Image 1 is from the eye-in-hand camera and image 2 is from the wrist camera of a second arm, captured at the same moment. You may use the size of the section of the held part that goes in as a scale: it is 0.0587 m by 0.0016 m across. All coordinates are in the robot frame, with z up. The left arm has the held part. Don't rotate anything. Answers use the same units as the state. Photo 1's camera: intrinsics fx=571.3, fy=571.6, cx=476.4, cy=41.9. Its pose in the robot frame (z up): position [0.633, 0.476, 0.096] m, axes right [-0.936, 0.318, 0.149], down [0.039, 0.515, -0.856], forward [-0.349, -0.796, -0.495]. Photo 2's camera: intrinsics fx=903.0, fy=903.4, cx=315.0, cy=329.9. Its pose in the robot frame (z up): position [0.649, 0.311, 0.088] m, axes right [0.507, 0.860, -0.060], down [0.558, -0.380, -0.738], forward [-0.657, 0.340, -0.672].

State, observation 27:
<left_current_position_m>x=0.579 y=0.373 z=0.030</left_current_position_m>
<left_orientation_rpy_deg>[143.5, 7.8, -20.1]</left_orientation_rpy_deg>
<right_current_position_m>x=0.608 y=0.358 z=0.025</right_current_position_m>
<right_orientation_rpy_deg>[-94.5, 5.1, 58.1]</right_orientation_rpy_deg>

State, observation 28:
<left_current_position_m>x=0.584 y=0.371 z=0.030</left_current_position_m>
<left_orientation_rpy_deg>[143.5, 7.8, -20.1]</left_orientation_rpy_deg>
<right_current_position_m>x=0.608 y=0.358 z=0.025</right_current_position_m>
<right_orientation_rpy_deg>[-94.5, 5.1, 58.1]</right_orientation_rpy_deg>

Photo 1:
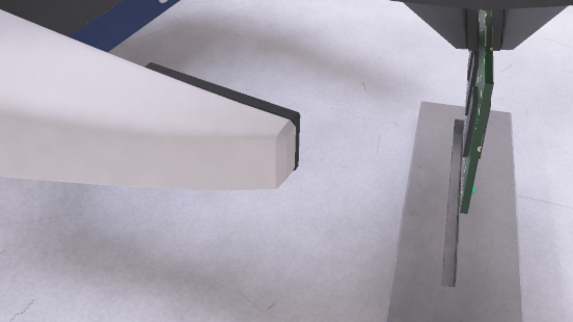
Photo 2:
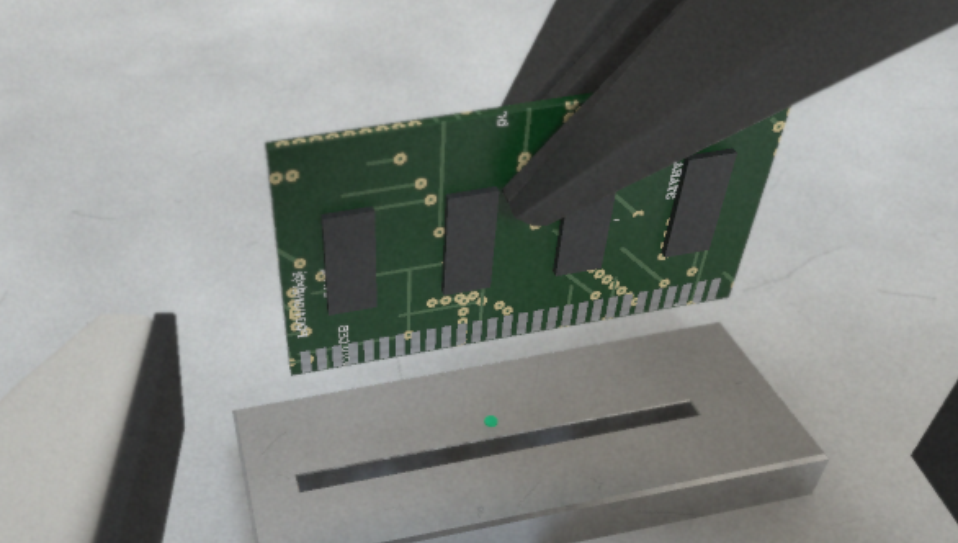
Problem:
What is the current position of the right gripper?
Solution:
x=0.608 y=0.358 z=0.025
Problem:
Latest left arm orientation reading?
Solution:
[143.5, 7.8, -20.1]
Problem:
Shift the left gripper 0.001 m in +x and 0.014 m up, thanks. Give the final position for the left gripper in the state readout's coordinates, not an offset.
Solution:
x=0.585 y=0.371 z=0.044
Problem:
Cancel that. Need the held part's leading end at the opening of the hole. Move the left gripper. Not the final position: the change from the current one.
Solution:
x=0.000 y=0.000 z=-0.022
